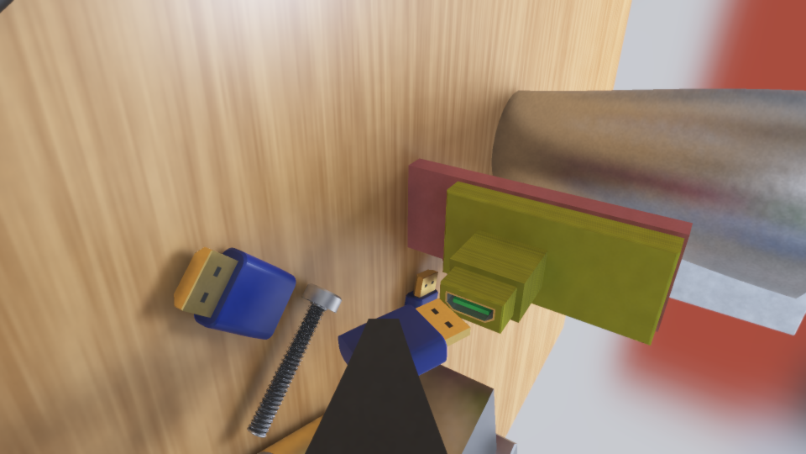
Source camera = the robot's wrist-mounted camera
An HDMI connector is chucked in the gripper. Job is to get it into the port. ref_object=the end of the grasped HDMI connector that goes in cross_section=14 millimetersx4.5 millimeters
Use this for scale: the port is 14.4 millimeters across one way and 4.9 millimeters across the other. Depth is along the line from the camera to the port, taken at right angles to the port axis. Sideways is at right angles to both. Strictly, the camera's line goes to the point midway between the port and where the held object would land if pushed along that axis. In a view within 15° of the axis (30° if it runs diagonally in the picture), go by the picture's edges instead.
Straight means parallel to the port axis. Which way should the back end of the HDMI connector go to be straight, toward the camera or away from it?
Toward the camera, by 15°.
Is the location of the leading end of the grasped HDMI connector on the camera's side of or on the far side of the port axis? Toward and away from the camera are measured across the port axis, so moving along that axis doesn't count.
Camera's side
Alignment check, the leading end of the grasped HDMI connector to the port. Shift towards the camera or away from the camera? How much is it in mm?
Away, 2.4 mm
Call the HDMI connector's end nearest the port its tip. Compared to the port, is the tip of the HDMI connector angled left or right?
Right.
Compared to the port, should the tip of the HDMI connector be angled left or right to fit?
Left.
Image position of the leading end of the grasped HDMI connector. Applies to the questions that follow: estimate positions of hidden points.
(454, 318)
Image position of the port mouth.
(469, 308)
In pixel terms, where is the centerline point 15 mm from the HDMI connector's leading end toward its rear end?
(407, 340)
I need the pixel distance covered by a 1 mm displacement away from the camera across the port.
2.5
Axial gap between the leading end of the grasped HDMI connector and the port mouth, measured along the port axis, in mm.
9.2 mm
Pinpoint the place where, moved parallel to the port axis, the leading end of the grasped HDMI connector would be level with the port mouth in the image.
(469, 300)
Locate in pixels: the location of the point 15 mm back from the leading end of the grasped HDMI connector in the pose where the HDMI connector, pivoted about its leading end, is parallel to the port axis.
(426, 351)
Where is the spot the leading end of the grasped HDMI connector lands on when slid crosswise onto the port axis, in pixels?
(454, 326)
